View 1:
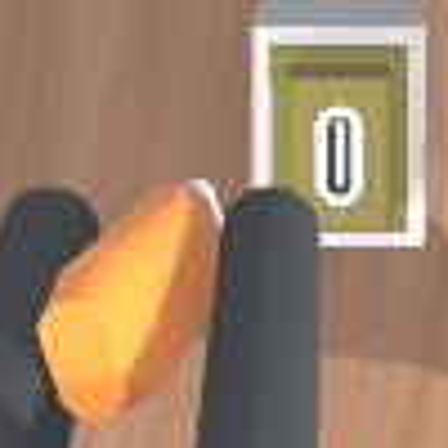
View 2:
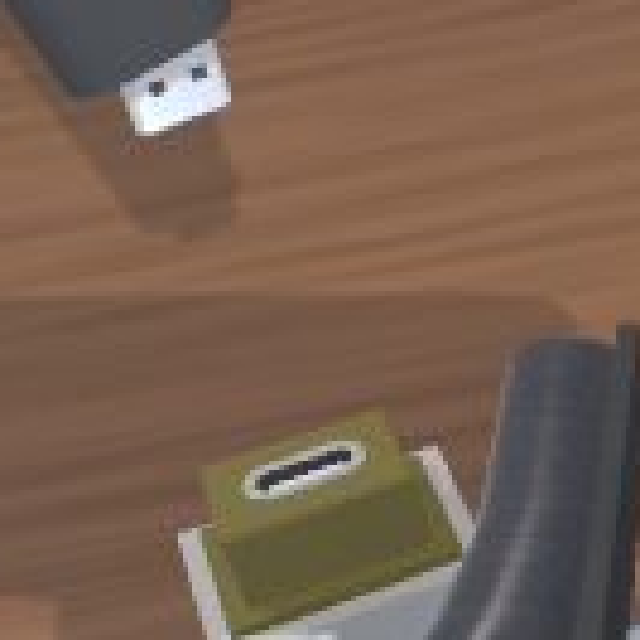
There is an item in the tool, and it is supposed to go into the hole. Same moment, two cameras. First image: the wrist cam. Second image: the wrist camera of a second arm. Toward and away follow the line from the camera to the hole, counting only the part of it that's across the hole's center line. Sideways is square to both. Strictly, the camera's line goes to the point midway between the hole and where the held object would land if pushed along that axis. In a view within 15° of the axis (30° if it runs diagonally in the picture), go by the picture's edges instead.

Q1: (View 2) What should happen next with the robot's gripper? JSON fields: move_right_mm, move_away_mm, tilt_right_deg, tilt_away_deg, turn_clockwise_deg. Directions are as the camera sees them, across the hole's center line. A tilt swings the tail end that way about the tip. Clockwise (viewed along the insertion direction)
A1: {"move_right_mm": -0.3, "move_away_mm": -11.4, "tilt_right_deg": 0, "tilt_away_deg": -10, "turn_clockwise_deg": 19}
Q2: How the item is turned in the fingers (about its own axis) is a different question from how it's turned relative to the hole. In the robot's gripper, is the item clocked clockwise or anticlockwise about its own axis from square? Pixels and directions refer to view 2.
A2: Anticlockwise
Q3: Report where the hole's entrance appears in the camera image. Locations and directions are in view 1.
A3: (339, 156)
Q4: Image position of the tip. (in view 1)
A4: (210, 222)
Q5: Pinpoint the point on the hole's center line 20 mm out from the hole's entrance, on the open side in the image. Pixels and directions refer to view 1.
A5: (340, 203)
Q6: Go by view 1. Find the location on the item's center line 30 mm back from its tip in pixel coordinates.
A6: (106, 334)
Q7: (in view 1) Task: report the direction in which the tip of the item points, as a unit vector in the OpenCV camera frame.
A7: [0.17, -0.14, 0.98]
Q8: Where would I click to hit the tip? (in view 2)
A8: (185, 117)
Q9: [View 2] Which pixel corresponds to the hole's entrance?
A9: (304, 470)
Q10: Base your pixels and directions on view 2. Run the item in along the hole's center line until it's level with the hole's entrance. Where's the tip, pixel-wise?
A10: (283, 397)
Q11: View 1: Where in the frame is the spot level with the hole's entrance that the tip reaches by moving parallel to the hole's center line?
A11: (230, 150)
